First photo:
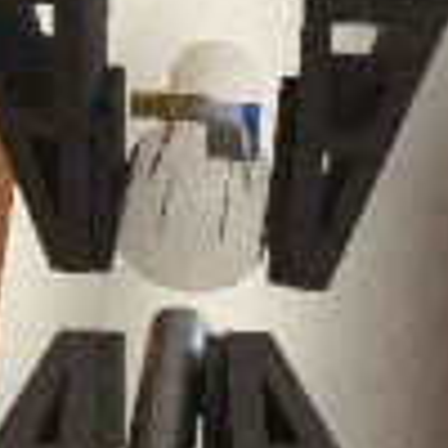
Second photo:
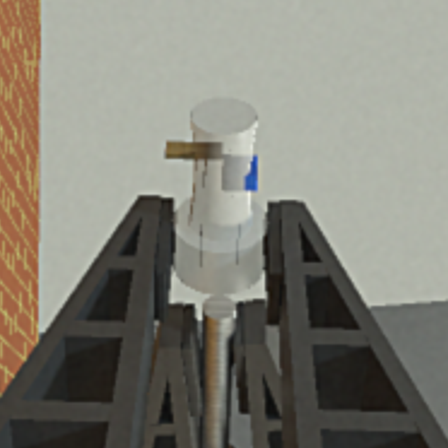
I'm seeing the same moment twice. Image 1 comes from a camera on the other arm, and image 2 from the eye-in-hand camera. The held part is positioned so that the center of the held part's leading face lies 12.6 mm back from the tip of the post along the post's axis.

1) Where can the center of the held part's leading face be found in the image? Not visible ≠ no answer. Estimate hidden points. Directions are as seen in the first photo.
[190, 231]

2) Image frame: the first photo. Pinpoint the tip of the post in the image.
[180, 331]

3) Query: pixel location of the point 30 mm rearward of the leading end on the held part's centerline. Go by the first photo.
[216, 80]

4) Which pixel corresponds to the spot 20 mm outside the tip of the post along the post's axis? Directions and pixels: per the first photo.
[200, 211]

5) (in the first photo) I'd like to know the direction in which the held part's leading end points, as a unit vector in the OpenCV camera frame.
[-0.09, 0.47, -0.88]

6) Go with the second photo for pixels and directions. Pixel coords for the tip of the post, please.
[219, 307]

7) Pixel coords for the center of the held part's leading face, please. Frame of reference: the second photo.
[218, 263]

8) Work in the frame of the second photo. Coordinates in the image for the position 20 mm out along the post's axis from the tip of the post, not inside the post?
[222, 219]

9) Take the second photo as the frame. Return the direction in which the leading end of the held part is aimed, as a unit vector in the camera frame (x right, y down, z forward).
[-0.03, 0.87, 0.49]

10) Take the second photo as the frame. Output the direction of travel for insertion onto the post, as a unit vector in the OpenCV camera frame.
[-0.03, 0.87, 0.49]

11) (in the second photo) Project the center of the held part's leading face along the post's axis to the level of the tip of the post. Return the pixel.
[216, 317]

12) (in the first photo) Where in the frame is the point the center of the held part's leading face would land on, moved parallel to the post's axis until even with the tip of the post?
[177, 308]

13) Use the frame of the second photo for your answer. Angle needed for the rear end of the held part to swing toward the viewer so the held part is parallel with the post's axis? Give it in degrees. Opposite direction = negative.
0

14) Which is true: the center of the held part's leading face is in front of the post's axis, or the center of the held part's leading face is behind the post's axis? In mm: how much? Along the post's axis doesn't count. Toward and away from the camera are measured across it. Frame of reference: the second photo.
In front, 2.7 mm
